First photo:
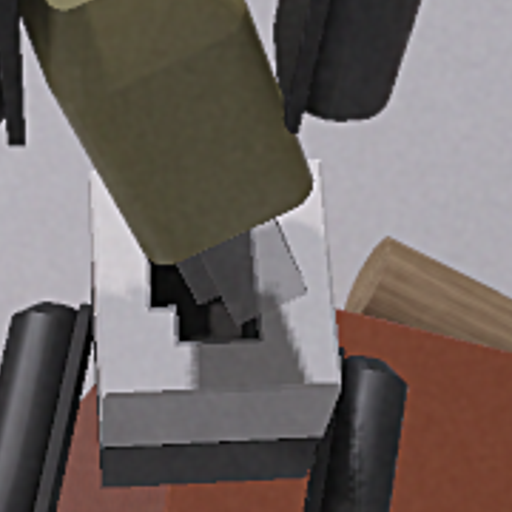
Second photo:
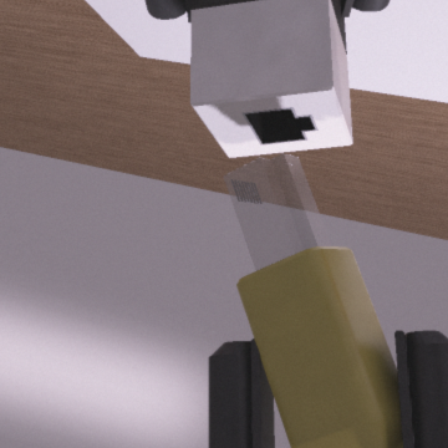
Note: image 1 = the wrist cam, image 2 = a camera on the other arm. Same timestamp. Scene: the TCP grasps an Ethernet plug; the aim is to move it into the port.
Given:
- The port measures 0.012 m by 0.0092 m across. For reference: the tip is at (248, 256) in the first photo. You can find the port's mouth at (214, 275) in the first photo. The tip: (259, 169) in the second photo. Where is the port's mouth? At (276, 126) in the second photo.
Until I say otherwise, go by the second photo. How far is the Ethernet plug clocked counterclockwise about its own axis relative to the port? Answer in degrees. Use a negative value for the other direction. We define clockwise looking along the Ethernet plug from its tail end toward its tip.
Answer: 17

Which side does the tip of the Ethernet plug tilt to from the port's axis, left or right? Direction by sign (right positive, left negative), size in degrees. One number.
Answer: -18

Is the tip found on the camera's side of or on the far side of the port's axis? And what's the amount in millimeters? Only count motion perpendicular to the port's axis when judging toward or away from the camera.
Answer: Camera's side, 0.5 mm

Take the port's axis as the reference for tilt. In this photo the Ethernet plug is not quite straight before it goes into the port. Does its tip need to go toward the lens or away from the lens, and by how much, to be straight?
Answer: Away from the lens, 5°

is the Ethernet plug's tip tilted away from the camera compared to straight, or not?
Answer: no
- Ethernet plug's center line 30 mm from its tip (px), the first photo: (155, 59)
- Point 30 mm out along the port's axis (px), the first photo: (237, 132)
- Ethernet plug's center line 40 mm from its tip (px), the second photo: (355, 435)
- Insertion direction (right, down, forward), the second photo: [-0.01, -0.93, 0.37]
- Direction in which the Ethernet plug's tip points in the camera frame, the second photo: [-0.32, -0.90, 0.28]
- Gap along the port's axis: 7.1 mm
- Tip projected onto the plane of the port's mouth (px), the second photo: (259, 126)
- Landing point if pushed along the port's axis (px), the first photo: (242, 285)

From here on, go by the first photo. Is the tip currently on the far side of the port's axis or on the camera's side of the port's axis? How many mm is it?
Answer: Camera's side, 0.4 mm

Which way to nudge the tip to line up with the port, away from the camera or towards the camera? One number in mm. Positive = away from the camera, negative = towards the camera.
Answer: 0.4
